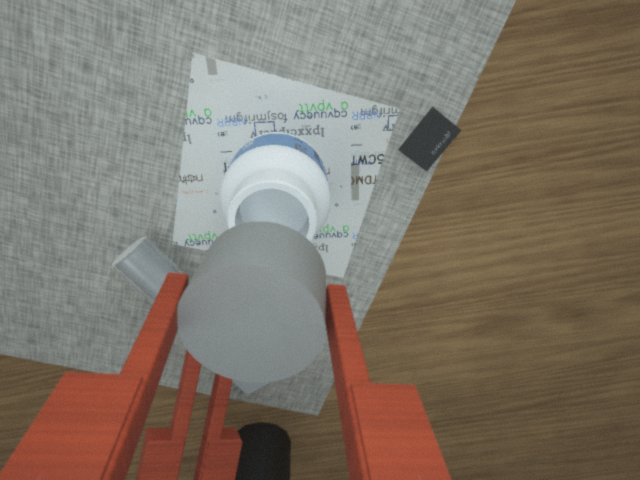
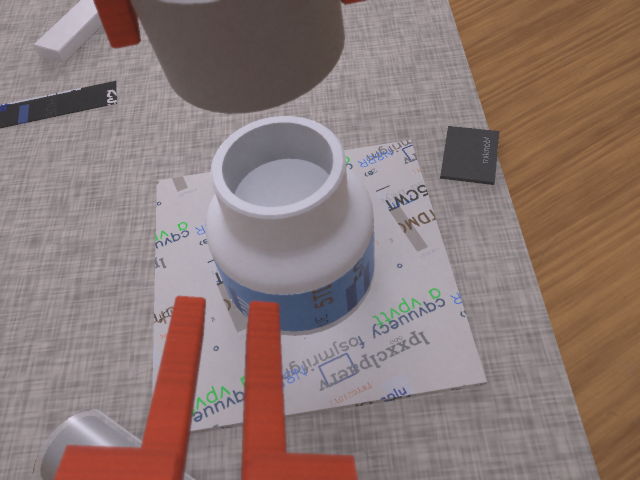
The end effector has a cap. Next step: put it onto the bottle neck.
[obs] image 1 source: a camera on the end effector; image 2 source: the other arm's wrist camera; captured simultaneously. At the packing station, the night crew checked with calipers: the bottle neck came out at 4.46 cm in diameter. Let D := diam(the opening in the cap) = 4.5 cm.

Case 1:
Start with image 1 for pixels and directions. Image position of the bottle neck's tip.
(272, 223)

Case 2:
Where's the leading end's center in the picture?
(264, 276)

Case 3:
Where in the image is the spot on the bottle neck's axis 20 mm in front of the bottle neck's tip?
(269, 242)

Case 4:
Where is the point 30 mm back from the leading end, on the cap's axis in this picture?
(251, 326)

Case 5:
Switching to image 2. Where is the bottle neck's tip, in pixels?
(277, 162)

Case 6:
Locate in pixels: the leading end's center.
(254, 47)

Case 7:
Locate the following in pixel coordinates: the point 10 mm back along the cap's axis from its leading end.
(244, 15)

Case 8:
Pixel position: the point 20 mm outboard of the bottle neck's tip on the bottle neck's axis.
(267, 117)

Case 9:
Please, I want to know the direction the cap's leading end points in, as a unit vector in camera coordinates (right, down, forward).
[0.14, 0.54, 0.83]

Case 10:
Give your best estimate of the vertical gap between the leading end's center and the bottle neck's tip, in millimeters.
46.2 mm

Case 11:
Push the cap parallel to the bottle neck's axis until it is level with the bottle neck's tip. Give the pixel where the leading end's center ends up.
(278, 165)

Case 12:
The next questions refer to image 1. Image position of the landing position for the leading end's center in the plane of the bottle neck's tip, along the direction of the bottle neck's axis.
(272, 226)

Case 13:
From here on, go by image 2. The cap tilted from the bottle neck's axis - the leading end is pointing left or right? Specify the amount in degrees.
right, 4°

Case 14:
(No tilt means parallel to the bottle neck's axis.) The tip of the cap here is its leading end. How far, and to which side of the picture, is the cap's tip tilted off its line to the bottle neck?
4° to the right

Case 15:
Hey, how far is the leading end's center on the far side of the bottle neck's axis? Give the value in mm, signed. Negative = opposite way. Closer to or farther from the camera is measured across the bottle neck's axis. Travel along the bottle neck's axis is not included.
-1.4

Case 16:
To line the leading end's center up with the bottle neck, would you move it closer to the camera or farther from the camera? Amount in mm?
farther, 1.4 mm

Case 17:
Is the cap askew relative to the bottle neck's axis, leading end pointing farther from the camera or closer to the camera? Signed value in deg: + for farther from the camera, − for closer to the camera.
1
